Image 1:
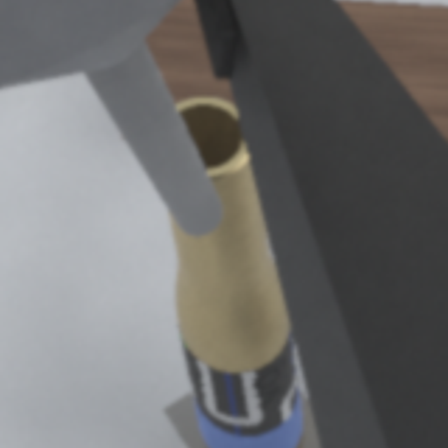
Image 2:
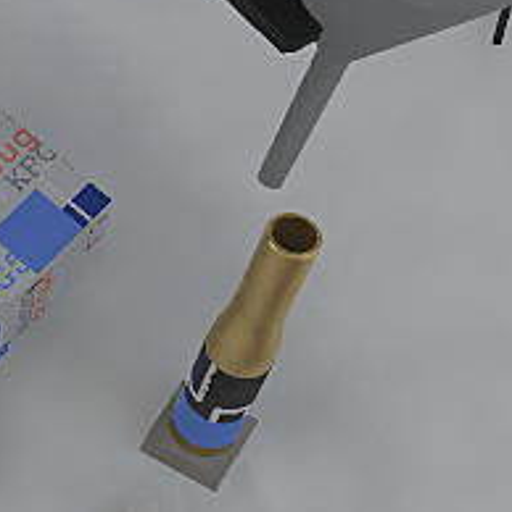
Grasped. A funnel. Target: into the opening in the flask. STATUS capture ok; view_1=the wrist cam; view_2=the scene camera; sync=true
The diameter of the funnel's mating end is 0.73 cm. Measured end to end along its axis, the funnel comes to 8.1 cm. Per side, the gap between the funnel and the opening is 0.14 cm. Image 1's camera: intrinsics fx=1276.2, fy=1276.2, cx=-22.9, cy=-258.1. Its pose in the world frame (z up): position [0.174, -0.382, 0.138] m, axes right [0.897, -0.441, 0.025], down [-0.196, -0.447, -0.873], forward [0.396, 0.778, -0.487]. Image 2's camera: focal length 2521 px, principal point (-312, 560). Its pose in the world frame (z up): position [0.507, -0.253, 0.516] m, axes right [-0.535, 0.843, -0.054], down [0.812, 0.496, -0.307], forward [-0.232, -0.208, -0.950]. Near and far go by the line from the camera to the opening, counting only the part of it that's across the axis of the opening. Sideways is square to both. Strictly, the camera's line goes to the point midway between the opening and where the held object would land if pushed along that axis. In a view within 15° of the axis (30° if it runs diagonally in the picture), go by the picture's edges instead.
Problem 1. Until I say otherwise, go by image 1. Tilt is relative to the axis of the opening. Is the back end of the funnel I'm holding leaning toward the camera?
Yes.
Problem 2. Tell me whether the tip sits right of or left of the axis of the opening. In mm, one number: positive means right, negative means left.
-2.1
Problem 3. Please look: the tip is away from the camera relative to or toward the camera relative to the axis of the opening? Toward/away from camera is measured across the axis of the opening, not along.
toward
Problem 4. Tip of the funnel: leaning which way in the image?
Right
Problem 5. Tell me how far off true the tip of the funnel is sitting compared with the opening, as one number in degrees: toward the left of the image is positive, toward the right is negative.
-10°
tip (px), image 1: (198, 212)
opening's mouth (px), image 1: (203, 136)
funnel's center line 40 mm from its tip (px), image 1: (90, 12)
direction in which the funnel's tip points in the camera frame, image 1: [0.37, 0.71, 0.59]
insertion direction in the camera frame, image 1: [0.20, 0.79, 0.57]
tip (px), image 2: (269, 179)
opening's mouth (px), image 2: (294, 234)
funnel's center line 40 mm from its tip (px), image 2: (343, 36)
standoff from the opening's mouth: 3.3 mm
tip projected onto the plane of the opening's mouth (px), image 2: (265, 189)
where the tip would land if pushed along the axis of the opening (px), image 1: (201, 228)
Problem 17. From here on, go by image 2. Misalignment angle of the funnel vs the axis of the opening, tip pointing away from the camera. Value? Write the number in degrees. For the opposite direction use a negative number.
-11
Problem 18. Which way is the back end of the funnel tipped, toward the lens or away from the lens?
Away from the lens
